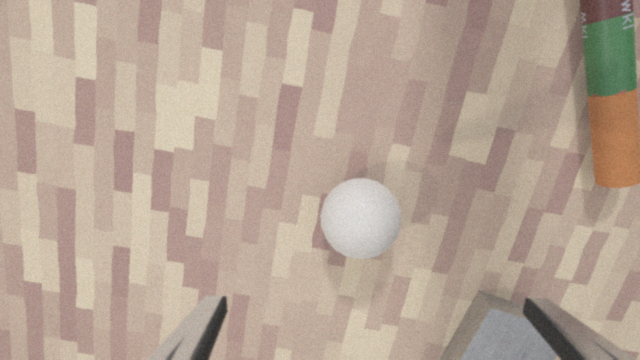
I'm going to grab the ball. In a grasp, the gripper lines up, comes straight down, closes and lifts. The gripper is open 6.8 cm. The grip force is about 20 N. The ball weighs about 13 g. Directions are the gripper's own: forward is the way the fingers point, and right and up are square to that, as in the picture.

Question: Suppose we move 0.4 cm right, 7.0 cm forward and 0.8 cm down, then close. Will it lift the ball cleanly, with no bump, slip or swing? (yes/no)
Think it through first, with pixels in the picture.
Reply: Open fingertips: (280, 218) and (441, 219)
Their height above the table: 2.0 cm
Way in: clear.
The fingers overlap it by 1.4 cm from their tips.
Width at the pads: 3.2 cm
Once gripped, the pads press on it about 10° from head-on.
Weight: about 13 g
Center of mass: (360, 218), 0.1 cm horizontally from the middle of where it's gripped
The pads can hold that.
Answer: yes
